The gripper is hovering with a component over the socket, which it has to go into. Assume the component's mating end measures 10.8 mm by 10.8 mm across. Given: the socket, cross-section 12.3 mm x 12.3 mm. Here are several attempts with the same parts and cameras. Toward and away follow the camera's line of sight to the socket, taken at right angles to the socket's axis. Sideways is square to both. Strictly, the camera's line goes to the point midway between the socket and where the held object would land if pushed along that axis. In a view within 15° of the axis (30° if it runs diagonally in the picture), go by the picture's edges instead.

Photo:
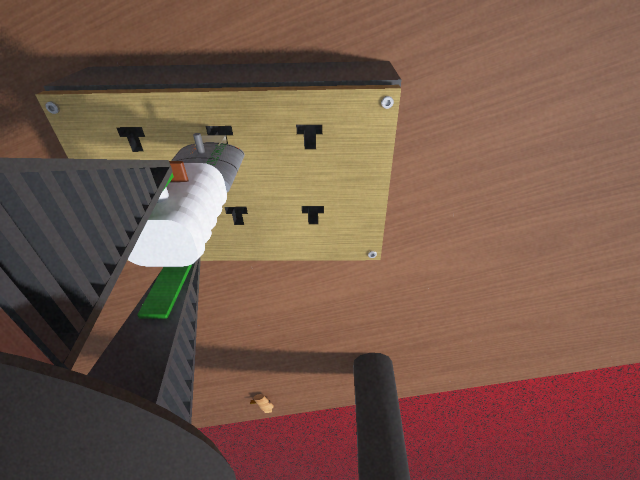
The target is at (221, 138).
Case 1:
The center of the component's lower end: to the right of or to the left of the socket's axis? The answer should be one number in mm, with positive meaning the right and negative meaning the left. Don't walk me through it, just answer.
0.0
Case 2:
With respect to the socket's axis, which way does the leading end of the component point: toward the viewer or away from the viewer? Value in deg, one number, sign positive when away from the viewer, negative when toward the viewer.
0.0
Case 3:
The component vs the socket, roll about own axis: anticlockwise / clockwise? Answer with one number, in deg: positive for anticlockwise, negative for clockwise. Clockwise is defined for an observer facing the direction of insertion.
0.0
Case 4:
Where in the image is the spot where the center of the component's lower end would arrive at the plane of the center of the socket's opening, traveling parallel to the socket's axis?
(221, 138)

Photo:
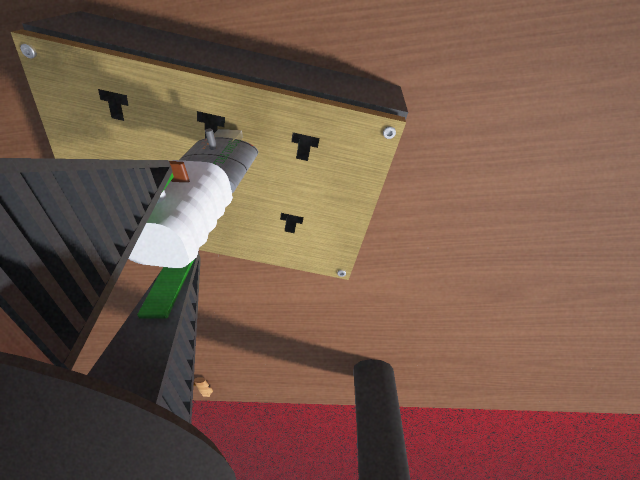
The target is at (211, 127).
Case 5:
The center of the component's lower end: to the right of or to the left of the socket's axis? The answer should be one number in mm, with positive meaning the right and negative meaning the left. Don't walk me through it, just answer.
10.5
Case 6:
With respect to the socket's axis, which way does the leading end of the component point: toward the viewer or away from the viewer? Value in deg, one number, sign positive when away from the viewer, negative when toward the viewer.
-4.2
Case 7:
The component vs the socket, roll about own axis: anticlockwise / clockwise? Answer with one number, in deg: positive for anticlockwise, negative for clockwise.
12.2
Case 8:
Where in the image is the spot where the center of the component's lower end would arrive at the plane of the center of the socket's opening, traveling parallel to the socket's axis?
(234, 138)

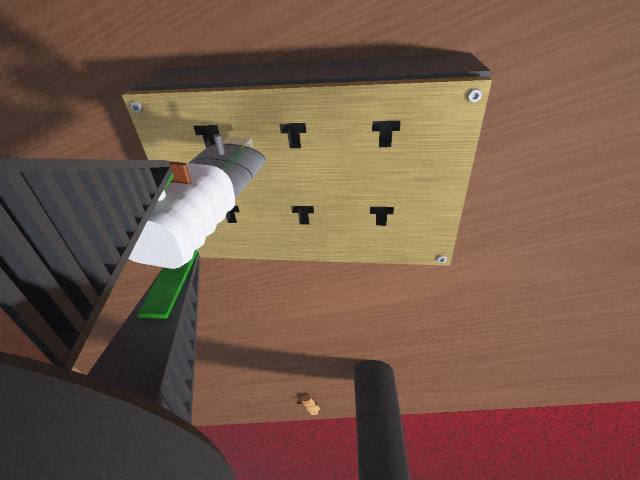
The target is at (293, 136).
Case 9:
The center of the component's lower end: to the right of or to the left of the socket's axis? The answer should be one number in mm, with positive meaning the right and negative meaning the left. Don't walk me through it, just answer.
-16.5
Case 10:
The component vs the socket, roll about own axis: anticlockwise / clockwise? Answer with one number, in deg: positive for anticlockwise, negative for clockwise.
-2.8
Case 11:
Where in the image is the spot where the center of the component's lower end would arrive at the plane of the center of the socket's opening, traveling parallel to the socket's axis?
(250, 138)

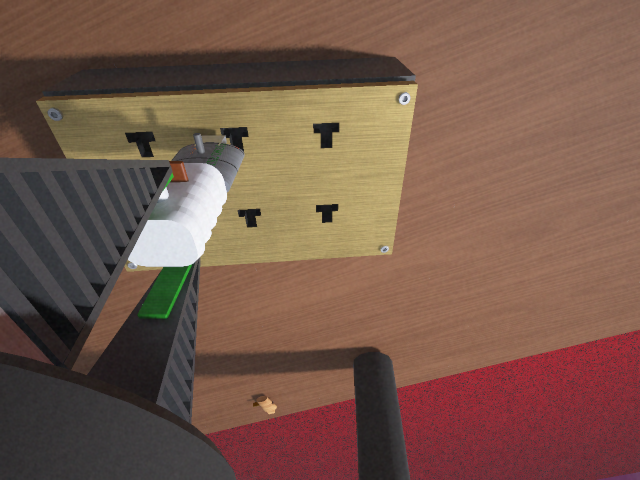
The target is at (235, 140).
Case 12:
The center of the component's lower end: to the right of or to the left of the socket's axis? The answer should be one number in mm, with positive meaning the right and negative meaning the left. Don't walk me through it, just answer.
-7.3
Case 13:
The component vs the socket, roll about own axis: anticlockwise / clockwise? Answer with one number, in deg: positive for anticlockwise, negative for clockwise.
0.0
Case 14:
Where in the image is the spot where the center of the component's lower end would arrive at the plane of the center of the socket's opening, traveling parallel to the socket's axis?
(217, 142)

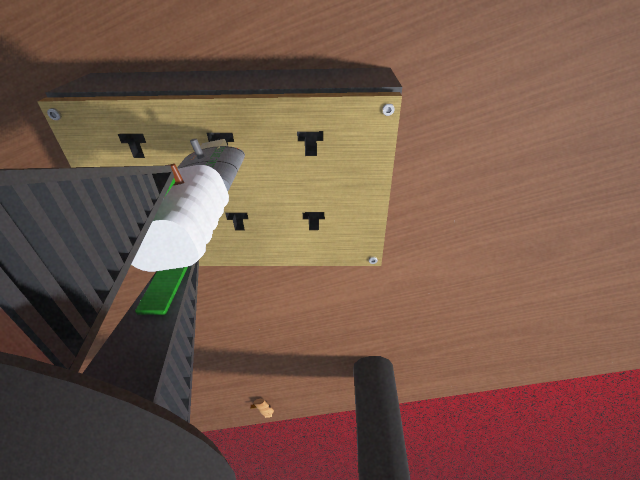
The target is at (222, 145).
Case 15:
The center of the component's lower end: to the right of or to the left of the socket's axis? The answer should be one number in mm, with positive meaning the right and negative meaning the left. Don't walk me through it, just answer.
0.2
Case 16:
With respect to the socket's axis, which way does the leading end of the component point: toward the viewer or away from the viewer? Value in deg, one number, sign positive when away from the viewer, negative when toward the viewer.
0.4
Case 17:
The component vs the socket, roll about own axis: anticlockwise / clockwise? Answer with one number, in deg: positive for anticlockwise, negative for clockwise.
10.6
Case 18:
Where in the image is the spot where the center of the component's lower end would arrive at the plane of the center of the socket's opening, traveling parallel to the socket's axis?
(222, 145)

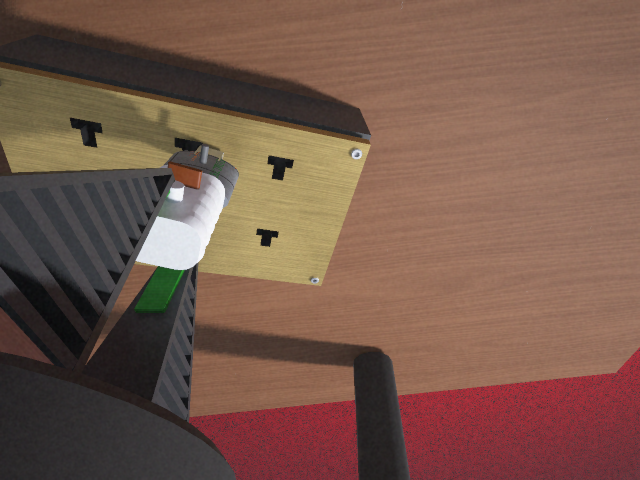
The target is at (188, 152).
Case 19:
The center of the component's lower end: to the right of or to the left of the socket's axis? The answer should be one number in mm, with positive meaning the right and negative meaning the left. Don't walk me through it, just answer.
9.8
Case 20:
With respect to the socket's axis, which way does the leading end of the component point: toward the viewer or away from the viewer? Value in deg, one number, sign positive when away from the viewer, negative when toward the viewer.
5.2
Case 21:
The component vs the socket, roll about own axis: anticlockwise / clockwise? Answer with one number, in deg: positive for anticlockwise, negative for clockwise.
-5.3
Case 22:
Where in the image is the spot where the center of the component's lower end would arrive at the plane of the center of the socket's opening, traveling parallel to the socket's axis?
(211, 157)

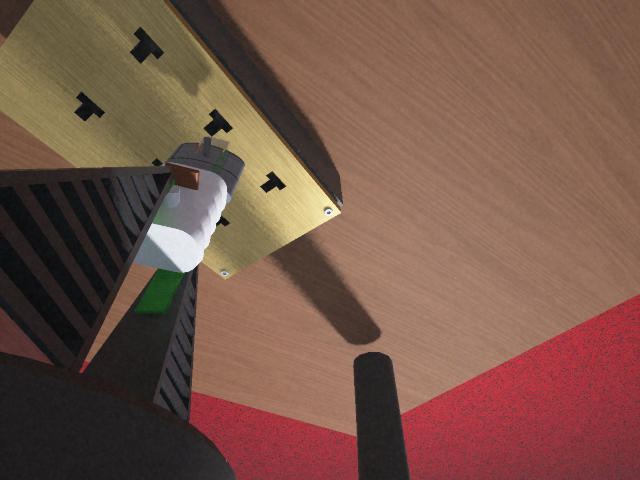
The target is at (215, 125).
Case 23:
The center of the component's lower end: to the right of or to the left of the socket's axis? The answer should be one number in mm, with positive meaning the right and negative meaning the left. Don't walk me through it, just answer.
5.2
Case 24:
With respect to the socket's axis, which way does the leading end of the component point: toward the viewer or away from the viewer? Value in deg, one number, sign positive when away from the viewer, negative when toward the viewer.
0.2
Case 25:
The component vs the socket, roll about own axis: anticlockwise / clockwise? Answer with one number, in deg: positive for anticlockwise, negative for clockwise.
38.7
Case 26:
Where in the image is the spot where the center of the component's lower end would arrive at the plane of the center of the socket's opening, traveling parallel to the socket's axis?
(226, 129)
